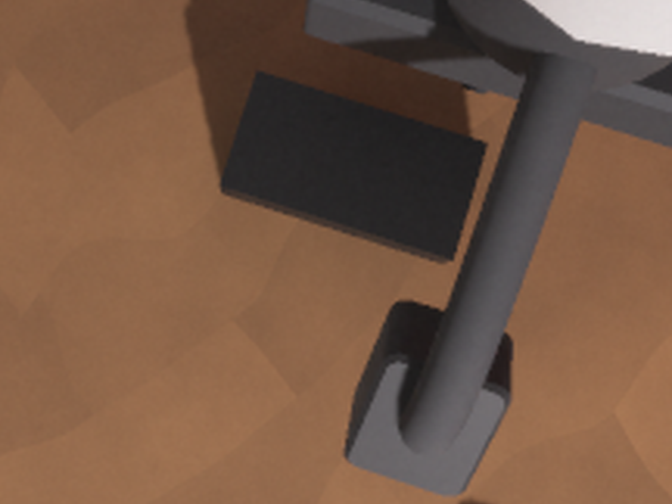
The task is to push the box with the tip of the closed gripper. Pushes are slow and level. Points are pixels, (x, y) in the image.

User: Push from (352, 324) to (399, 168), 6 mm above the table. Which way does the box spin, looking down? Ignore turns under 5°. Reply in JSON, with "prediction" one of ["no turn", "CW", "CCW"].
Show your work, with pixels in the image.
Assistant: In the image, it goes mostly up.
The center of mass is at (351, 169).
The push's line passes right of the center of mass.
Pushing up, right of the center of mass, turns it counterclockwise.
Answer: {"prediction": "CCW"}
